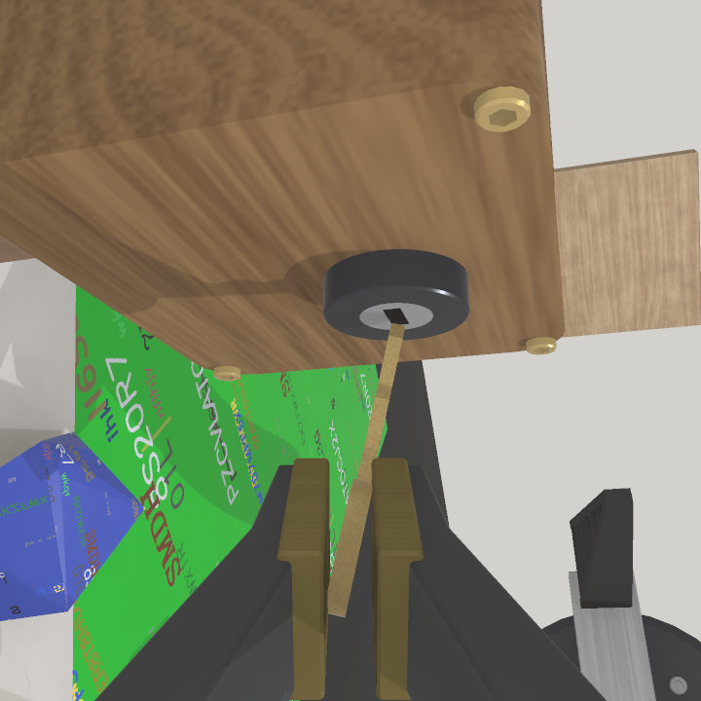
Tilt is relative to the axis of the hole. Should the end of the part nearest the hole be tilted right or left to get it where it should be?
left

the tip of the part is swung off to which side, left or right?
right

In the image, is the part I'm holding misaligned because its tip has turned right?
Yes

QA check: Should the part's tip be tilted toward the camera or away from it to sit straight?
The tip should be tilted 3.3° away from the camera.

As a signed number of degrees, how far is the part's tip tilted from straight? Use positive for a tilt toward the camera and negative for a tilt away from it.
+3.3°

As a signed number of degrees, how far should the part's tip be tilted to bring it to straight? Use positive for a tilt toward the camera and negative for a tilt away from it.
-3.3°
